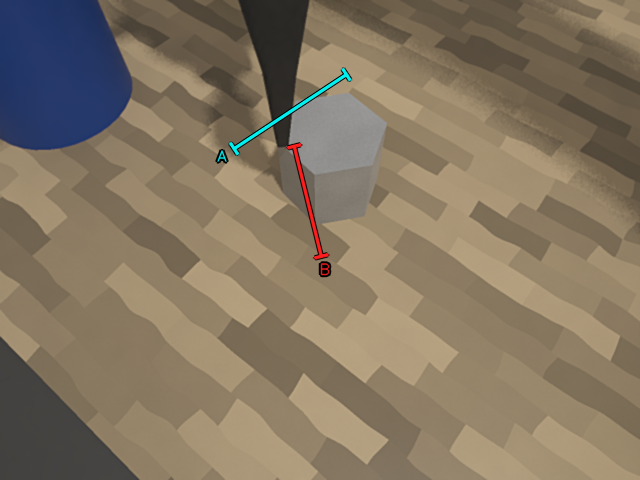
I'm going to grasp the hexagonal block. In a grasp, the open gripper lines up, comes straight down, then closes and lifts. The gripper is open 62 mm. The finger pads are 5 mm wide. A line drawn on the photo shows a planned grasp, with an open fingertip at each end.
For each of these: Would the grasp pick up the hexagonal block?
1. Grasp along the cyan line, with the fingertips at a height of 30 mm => No
